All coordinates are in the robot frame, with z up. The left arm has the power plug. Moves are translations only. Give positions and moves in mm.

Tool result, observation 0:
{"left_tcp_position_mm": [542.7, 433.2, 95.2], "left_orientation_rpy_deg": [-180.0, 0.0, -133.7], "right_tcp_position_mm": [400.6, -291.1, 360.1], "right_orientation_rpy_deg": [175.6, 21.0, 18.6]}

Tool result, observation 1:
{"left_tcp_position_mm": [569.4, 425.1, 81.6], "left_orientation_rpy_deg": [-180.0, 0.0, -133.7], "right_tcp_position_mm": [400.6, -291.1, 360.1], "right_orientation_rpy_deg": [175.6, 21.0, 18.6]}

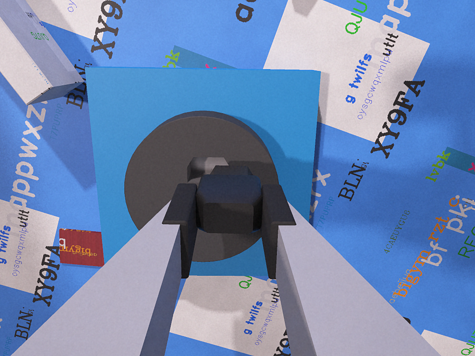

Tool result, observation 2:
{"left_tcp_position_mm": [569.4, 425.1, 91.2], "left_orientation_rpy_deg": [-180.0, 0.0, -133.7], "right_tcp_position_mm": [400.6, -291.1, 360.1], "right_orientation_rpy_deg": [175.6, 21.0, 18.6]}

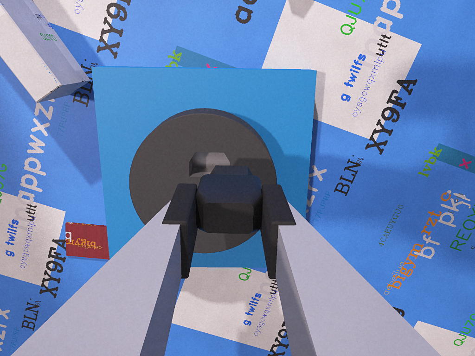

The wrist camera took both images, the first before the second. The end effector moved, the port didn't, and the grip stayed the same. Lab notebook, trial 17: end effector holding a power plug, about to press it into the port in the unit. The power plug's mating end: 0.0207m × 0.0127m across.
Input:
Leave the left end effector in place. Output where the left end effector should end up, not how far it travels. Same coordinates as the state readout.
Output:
[569.4, 425.1, 91.2]
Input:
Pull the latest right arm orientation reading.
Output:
[175.6, 21.0, 18.6]
